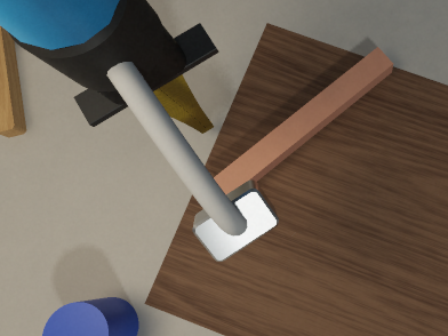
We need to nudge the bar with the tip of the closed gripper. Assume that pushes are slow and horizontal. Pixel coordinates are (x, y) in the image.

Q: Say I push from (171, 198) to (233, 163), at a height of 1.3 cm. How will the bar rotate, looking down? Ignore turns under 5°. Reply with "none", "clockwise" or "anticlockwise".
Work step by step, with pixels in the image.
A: In the image, it goes mostly right.
The center of mass is at (305, 123).
The push's line passes through the center of mass.
Pushing right, through the center of mass, slides it with almost no turn.
Answer: none
